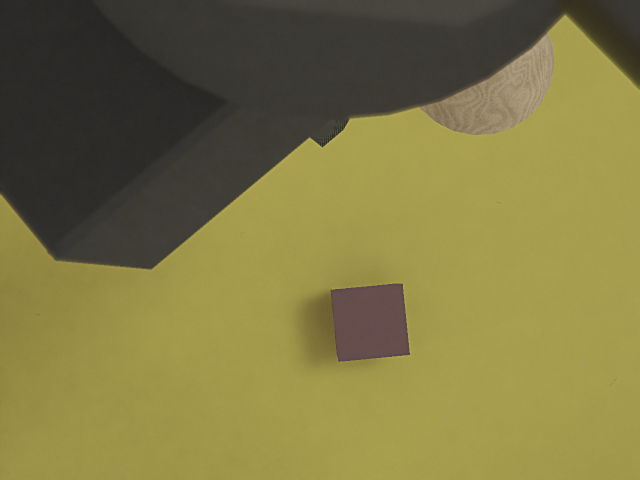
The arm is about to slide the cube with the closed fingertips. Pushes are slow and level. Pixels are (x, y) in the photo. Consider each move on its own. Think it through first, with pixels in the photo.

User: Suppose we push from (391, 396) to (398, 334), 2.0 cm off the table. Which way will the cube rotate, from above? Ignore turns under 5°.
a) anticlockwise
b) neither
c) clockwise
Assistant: Center of mass: (368, 320)
Looking along the push, its line passes 1.4 cm right of the center of mass.
Pushing on the right turns it counterclockwise.
Answer: a

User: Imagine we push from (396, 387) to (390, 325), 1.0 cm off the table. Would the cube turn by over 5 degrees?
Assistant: Center of mass: (368, 320)
Looking along the push, its line passes 1.0 cm right of the center of mass.
Pushing on the right turns it counterclockwise.
Answer: Yes

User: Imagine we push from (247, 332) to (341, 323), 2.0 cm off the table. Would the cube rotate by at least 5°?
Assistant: Center of mass: (368, 320)
The line of the push goes through the center of mass.
That leaves almost no lever to turn it.
Answer: No

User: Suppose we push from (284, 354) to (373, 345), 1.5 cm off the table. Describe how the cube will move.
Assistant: Center of mass: (368, 320)
Looking along the push, its line passes 1.2 cm right of the center of mass.
Pushing on the right turns it counterclockwise.
Answer: It slides, and turns counterclockwise by about 45° (seen from above).

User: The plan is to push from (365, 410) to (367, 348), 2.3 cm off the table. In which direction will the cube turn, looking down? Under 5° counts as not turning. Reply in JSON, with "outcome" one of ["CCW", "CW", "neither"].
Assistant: Center of mass: (368, 320)
Looking along the push, its line passes 0.1 cm left of the center of mass.
That leaves almost no lever to turn it.
Answer: {"outcome": "neither"}

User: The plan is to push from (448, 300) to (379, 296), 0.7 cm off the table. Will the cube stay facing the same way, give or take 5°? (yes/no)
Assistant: Center of mass: (368, 320)
Looking along the push, its line passes 1.2 cm right of the center of mass.
Pushing on the right turns it counterclockwise.
Answer: no
